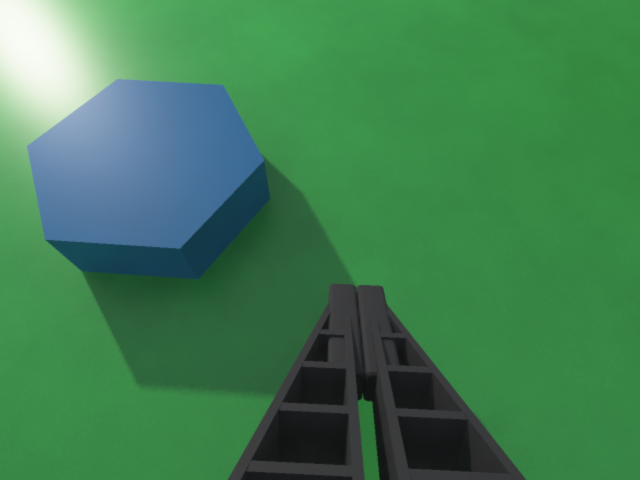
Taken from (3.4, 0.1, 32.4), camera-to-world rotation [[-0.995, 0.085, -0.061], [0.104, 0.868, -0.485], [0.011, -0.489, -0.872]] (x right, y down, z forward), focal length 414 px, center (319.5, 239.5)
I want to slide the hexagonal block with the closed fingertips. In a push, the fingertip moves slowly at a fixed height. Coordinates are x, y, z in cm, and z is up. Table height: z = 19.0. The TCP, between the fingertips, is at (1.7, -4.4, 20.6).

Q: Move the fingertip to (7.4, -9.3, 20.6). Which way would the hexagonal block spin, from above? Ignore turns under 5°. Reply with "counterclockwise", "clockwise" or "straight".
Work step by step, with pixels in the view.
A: The push goes from (355, 295) to (177, 181).
In the view, it goes mostly left.
The center of mass is at (155, 173). Projected to the push's height, it's at (151, 165).
The push's line passes through the center of mass.
Pushing left, through the center of mass, slides it with almost no turn.
Answer: straight

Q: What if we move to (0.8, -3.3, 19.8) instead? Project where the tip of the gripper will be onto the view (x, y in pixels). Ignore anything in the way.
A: (389, 336)

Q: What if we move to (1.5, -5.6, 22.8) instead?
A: (364, 223)

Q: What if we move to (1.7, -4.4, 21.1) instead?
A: (356, 290)
